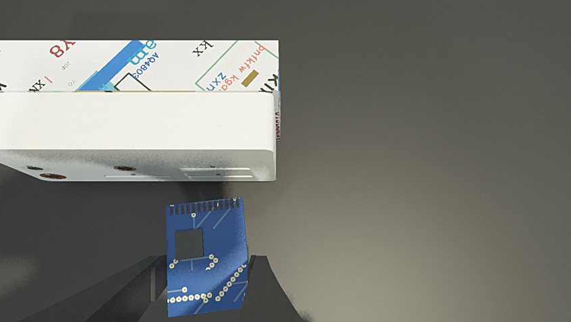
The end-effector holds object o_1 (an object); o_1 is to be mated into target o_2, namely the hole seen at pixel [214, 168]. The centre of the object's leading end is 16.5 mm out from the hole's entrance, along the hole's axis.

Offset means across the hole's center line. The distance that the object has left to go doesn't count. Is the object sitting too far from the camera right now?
No
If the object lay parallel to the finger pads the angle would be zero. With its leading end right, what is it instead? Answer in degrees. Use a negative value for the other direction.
-7
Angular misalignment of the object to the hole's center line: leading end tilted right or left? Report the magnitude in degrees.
7° left
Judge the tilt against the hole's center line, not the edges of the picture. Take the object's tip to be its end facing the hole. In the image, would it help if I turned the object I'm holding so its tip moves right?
Yes
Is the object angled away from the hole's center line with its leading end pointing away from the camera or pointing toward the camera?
Away
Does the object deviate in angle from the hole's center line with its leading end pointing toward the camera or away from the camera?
Away
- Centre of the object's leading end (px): (204, 201)
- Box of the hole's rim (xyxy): [179, 167, 249, 169]
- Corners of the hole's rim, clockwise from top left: (179, 167), (248, 167), (249, 169), (181, 169)
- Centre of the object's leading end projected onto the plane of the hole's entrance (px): (207, 157)
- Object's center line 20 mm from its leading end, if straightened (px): (200, 258)
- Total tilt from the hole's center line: 7°
